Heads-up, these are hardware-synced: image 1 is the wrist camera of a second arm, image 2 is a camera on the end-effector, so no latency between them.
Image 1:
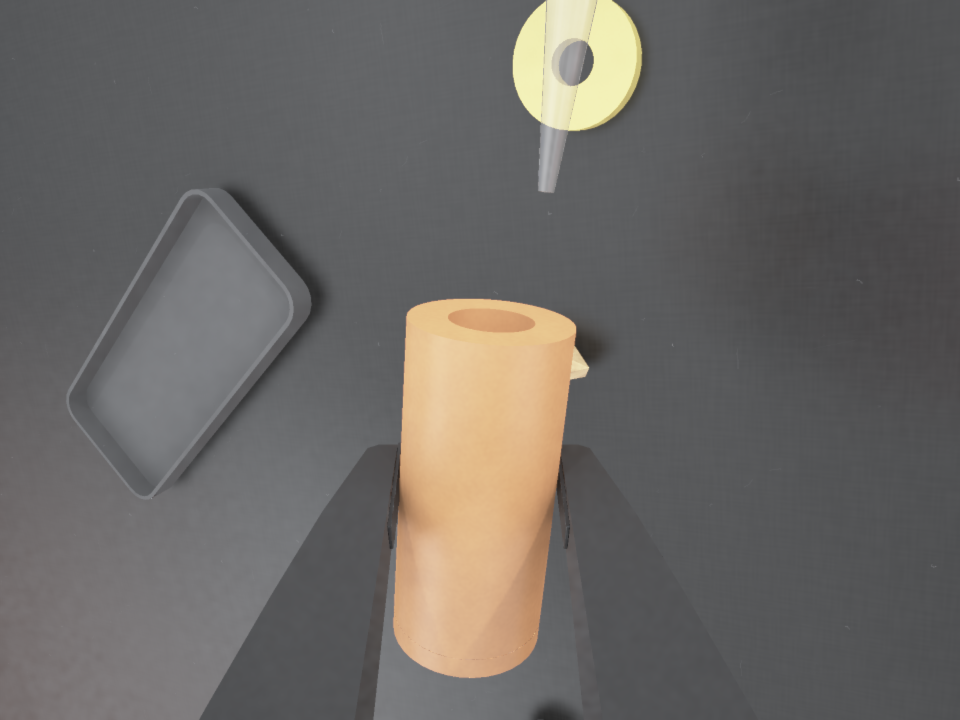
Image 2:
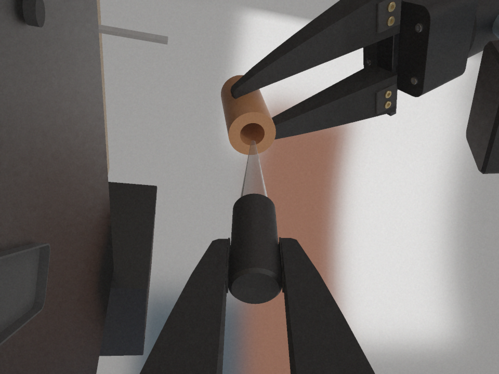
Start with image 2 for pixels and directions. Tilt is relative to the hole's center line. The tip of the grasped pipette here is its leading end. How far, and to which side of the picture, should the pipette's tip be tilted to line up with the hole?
7.3° to the left
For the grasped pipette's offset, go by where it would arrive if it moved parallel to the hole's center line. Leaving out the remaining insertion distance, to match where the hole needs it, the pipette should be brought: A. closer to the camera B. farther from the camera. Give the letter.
B
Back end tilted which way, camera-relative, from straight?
Toward the camera.
